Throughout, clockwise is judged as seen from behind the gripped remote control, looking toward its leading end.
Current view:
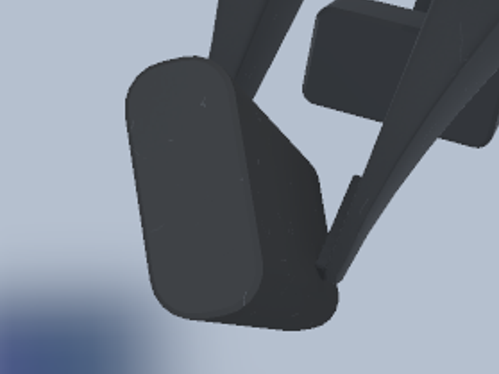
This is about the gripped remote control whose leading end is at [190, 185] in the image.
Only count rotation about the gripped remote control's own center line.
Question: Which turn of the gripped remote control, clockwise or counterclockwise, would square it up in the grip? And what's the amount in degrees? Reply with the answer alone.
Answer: 30 degrees counterclockwise
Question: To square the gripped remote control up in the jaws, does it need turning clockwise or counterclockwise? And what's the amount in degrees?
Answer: 30 degrees counterclockwise
